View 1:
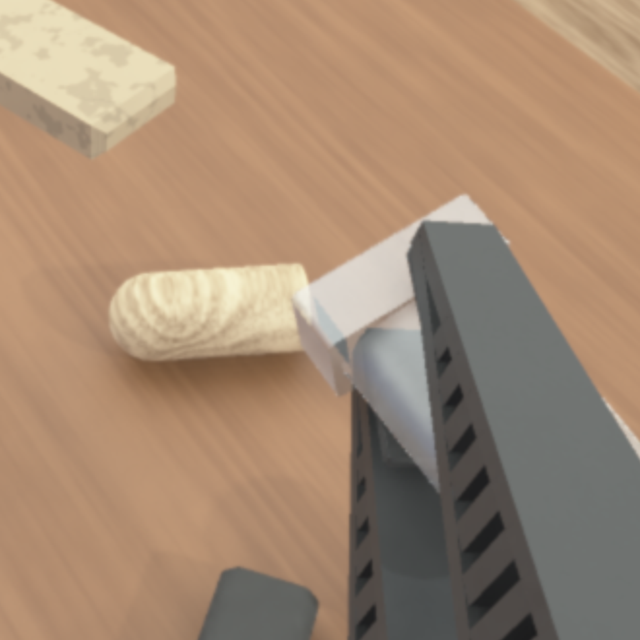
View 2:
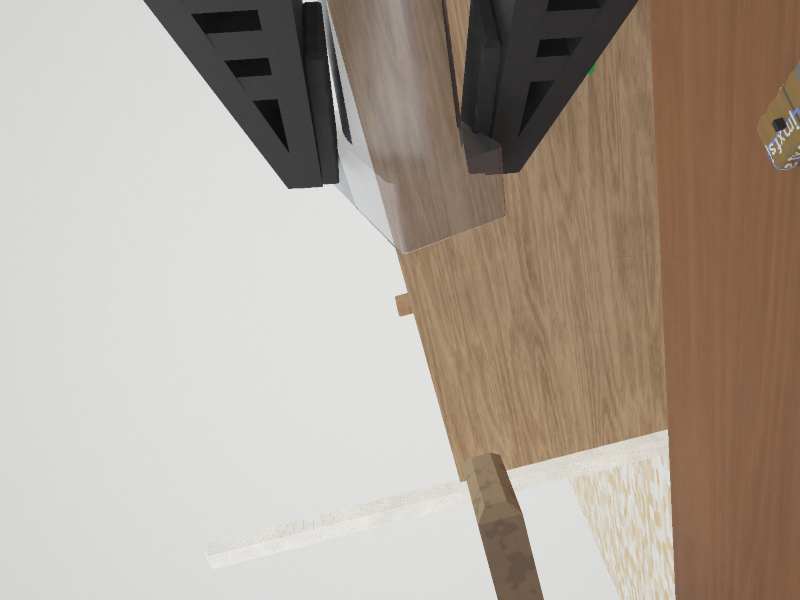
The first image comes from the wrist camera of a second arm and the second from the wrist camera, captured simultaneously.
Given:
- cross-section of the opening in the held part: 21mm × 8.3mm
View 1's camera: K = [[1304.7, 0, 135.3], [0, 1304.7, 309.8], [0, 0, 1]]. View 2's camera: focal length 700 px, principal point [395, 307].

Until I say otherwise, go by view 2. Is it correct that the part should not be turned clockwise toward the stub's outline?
No
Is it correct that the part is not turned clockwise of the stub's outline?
Yes
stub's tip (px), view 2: [487, 477]
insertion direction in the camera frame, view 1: [-0.75, -0.49, 0.44]
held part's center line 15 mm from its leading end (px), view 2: [392, 89]
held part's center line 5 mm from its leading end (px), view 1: [402, 297]
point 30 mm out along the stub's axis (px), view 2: [441, 301]
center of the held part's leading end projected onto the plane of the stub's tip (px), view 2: [486, 490]
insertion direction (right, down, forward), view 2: [0.26, 0.94, 0.24]
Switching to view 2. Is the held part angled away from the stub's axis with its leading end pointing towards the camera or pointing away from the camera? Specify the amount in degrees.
21° away
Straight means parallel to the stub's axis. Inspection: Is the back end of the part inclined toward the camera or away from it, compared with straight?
The back end is inclined 21° toward the camera.
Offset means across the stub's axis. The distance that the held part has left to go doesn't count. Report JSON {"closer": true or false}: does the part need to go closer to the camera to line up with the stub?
{"closer": false}
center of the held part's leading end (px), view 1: [381, 271]
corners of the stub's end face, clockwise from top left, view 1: [107, 133], [175, 85], [174, 102], [106, 150]
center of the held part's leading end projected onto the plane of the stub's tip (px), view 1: [125, 124]
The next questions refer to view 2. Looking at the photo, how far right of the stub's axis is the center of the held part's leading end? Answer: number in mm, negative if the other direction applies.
-0.7
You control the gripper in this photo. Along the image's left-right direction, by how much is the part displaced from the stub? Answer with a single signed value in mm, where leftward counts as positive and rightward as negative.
+0.7 mm
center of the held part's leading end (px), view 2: [409, 196]
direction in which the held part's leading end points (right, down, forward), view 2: [0.15, 0.80, 0.58]
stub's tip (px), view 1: [141, 117]
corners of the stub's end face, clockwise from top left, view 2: [470, 457], [489, 452], [506, 500], [484, 506]
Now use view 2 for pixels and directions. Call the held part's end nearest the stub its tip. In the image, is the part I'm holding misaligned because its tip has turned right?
No
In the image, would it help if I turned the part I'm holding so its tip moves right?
Yes
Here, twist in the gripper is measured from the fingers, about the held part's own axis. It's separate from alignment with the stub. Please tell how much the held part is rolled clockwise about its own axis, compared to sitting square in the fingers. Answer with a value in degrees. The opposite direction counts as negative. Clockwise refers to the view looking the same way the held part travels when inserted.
-20
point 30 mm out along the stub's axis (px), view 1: [298, 206]
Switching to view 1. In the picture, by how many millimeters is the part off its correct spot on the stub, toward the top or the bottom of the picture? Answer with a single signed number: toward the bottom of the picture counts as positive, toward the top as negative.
+2.2 mm
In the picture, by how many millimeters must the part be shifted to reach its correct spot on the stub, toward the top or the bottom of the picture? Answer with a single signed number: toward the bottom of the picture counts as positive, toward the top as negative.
-2.2 mm
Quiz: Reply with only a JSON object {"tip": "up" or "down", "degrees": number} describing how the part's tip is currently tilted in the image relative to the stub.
{"tip": "up", "degrees": 19}
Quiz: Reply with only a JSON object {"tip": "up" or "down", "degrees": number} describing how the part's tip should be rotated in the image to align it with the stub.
{"tip": "down", "degrees": 19}
